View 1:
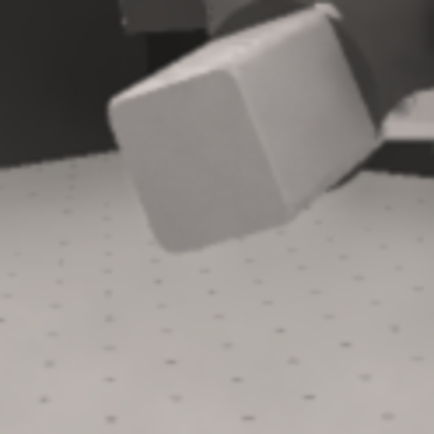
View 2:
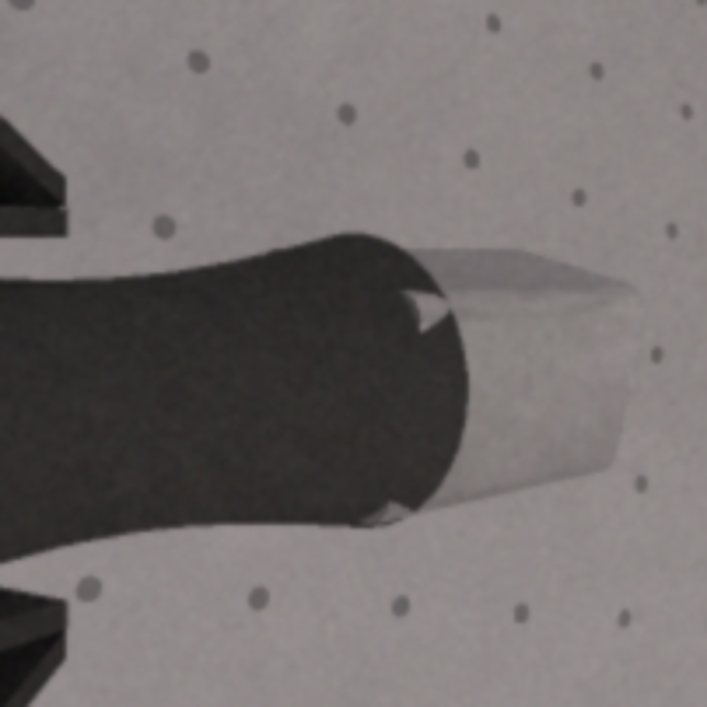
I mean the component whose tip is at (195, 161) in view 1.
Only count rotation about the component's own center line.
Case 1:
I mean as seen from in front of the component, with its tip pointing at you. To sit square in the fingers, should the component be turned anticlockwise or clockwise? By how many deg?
14 deg clockwise
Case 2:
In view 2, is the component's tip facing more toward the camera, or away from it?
Away
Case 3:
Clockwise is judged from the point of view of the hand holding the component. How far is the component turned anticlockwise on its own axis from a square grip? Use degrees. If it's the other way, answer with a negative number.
-14
